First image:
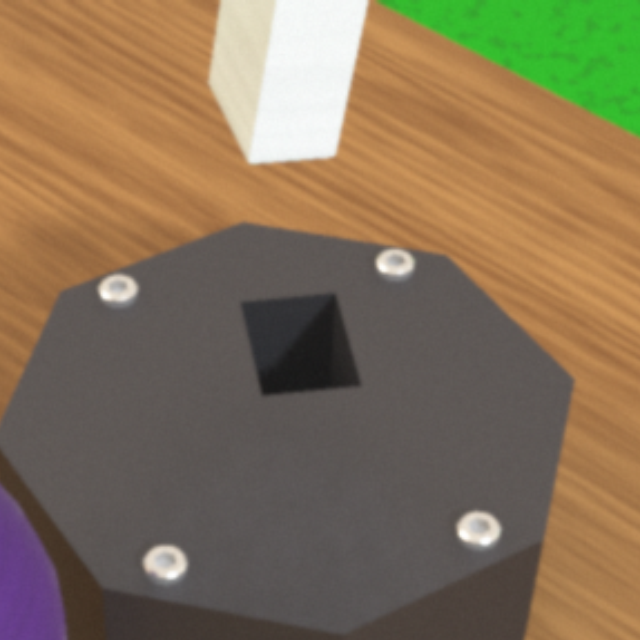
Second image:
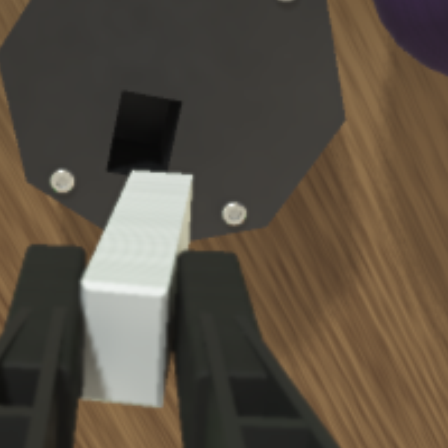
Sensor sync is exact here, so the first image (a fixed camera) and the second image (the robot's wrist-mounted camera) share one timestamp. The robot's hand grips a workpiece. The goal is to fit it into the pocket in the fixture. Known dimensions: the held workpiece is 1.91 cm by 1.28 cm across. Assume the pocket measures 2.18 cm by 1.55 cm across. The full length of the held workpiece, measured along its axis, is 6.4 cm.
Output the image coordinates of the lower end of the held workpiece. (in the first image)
(269, 123)

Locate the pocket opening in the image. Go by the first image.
(299, 343)

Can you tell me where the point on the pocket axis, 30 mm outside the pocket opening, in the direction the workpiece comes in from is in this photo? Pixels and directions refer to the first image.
(306, 187)

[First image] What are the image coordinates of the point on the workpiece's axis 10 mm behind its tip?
(280, 64)

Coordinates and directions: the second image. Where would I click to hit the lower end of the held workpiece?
(160, 214)

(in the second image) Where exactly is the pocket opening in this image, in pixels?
(143, 136)

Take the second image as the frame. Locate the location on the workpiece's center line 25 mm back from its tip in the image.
(148, 255)

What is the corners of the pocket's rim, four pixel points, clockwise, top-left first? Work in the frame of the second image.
(122, 90), (182, 101), (165, 182), (105, 171)

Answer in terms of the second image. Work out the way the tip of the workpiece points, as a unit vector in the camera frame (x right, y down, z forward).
[0.16, -0.19, 0.97]

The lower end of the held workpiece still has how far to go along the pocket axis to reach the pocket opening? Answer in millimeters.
37 mm

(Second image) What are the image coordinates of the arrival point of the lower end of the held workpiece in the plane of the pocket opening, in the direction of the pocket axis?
(155, 165)

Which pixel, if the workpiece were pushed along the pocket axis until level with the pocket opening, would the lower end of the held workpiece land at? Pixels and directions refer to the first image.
(264, 316)

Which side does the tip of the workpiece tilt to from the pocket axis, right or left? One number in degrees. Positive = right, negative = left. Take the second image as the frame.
7

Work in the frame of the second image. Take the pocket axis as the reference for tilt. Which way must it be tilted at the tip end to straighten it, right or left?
left

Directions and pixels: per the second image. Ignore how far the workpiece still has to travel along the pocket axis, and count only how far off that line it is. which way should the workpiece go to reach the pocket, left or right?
left

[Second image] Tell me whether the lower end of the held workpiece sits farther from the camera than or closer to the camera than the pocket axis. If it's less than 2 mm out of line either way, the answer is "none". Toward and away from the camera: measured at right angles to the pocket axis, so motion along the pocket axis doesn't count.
Farther

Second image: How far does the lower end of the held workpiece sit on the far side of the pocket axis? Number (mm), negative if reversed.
8

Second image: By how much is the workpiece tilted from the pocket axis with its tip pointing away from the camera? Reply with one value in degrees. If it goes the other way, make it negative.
2

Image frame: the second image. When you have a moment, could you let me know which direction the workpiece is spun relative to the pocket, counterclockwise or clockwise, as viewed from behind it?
Counterclockwise

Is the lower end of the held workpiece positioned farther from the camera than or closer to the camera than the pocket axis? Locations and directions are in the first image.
Farther

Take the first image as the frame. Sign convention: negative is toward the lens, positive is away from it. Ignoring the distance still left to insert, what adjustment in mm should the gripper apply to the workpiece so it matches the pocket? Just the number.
-6
